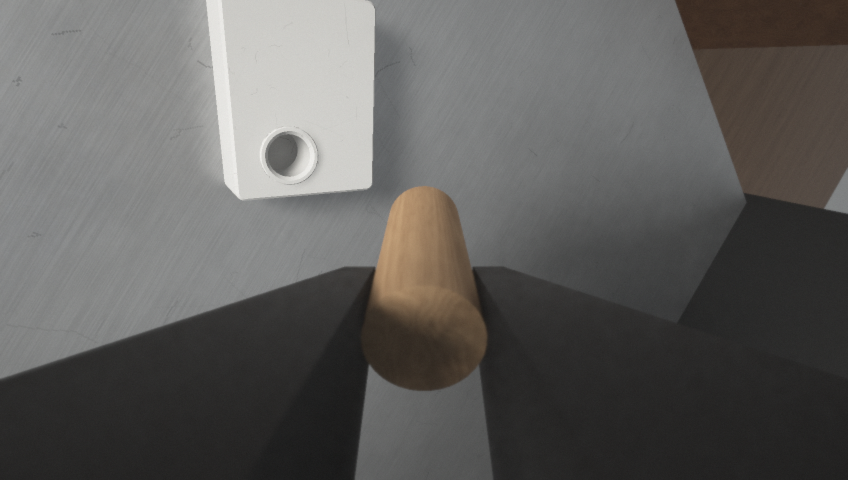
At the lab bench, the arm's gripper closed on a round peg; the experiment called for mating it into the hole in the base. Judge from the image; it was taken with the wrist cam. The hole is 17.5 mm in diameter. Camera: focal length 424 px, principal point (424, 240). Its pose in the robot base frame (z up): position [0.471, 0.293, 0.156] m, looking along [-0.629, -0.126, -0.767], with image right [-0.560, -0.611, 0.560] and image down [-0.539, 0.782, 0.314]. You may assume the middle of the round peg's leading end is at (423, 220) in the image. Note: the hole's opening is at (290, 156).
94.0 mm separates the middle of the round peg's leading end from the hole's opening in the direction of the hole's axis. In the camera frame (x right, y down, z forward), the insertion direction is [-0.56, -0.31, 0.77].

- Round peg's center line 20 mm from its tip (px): (423, 253)
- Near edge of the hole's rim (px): (270, 146)
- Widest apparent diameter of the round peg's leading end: 69 px
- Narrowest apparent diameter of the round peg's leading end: 65 px
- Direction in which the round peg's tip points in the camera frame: [0.00, -0.37, 0.93]
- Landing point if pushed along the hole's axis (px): (296, 156)
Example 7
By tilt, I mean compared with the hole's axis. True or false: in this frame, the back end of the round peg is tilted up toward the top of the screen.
False
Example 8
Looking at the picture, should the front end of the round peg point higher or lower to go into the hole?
lower
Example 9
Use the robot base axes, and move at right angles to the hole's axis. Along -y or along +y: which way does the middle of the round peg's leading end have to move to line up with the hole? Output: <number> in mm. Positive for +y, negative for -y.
1.5
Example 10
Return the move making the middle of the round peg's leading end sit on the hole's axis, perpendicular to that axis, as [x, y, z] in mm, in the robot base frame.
[2.0, 1.5, 0.0]
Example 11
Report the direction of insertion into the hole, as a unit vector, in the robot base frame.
[0.00, 0.00, -1.00]
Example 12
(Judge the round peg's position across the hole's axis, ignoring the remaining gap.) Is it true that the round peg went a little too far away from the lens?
Yes
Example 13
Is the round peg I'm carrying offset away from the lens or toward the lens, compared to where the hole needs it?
It's offset away from the lens.
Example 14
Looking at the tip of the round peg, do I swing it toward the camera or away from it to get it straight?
Toward
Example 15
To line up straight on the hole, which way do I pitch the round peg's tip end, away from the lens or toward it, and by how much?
Toward the lens, 30°
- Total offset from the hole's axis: 2.5 mm
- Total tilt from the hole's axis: 34 degrees
